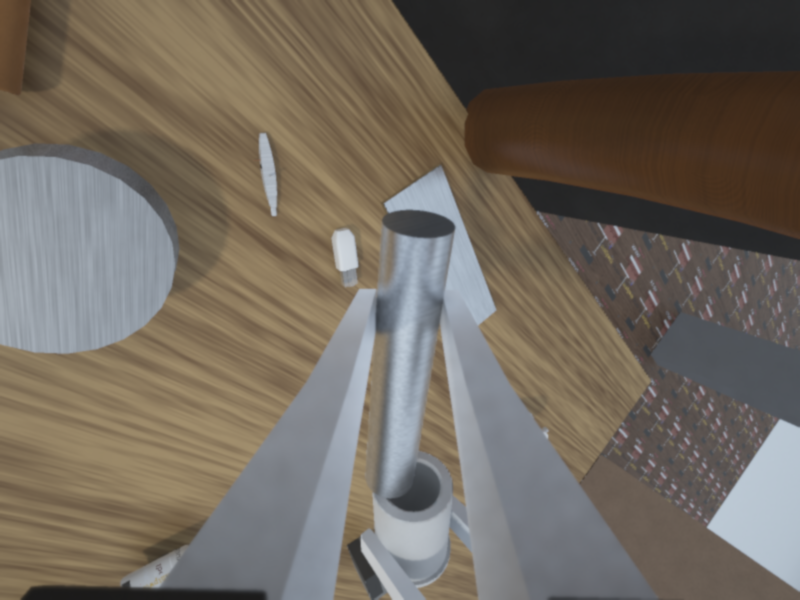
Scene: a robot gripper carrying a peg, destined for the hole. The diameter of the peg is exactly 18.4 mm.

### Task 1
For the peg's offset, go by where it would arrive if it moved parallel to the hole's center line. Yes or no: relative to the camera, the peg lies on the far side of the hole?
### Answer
Yes
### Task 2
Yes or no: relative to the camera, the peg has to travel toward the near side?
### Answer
Yes
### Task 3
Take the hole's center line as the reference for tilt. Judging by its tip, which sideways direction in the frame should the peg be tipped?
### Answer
Right
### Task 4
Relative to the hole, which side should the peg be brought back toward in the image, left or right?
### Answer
Right
